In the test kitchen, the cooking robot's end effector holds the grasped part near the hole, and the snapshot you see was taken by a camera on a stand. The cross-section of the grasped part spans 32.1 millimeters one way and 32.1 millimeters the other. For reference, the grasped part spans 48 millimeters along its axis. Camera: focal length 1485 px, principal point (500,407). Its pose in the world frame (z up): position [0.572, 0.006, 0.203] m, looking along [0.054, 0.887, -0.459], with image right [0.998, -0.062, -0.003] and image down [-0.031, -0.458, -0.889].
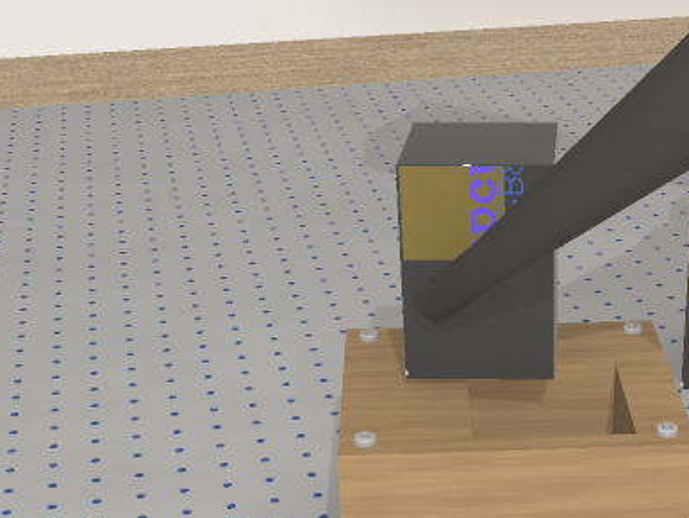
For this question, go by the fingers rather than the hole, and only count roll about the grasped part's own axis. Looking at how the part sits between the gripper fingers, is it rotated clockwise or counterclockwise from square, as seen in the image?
Counterclockwise
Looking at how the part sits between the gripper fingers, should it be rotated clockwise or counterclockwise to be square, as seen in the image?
Clockwise
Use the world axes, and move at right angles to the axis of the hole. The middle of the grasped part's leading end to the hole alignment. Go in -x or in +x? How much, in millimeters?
12 mm +x
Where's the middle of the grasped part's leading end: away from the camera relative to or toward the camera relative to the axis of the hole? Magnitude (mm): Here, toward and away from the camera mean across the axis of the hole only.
20 mm away
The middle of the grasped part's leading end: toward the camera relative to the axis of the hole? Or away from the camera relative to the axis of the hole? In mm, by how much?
20 mm away
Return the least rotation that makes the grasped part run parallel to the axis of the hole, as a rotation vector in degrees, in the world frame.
[1, 1, 0]
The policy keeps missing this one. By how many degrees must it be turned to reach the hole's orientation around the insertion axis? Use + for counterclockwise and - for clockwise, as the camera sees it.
7°
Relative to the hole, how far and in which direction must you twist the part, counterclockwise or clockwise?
Twist it 7° counterclockwise.
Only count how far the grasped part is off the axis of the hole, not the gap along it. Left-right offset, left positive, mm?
14 mm
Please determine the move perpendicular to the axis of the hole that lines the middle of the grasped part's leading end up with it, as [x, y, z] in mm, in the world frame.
[12.2, -20.5, 0.0]
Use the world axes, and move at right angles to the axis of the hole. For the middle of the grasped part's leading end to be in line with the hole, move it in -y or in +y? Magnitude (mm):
20 mm -y
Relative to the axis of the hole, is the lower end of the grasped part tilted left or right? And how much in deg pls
1 degree right
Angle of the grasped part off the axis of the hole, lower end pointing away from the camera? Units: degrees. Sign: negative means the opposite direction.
-1
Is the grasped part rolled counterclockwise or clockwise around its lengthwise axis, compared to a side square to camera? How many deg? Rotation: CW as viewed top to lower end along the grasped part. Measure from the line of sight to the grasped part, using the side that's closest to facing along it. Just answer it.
5 degrees clockwise
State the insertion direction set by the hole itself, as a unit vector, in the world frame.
[0.00, 0.00, -1.00]
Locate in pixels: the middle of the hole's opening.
(547,398)
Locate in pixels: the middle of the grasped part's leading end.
(485,349)
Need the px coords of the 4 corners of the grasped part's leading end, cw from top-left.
(422,320), (558,321), (554,380), (406,378)
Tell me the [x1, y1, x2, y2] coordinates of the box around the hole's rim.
[465, 362, 636, 438]
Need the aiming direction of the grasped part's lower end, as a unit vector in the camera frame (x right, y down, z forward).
[0.02, 0.90, 0.44]
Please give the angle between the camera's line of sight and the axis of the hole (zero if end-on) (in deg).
63
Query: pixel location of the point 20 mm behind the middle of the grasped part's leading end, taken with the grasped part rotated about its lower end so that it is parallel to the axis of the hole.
(484,266)
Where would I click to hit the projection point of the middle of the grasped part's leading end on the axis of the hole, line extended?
(547,387)
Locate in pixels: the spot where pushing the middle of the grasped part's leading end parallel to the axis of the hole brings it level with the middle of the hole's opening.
(485,359)
